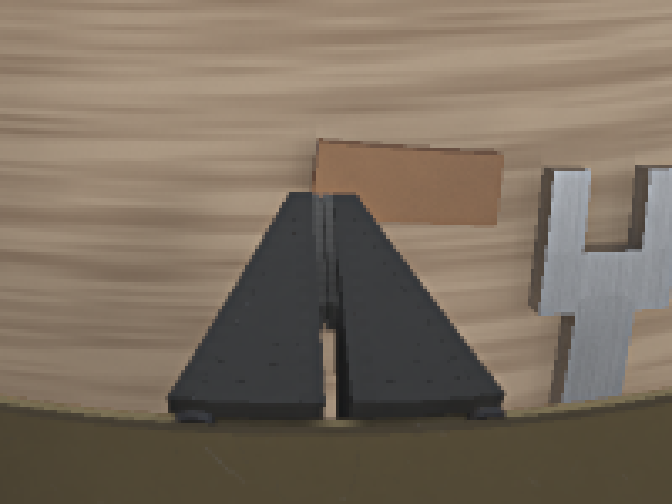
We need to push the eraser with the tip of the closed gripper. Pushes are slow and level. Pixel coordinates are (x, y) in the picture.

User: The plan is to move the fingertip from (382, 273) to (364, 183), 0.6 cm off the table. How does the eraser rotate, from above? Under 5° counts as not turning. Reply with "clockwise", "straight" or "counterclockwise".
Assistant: clockwise
